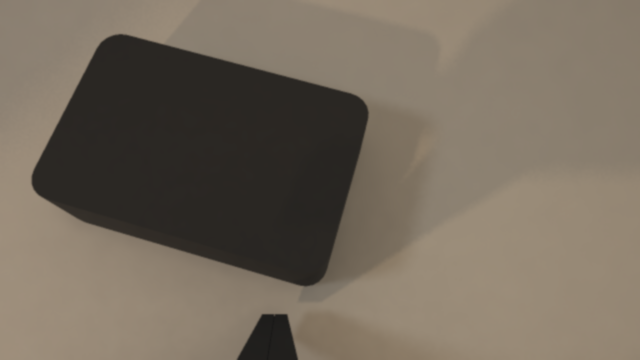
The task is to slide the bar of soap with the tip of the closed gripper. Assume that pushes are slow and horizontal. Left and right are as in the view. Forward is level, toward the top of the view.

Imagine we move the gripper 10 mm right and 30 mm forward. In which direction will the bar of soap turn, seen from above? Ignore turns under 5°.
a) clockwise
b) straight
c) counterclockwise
c
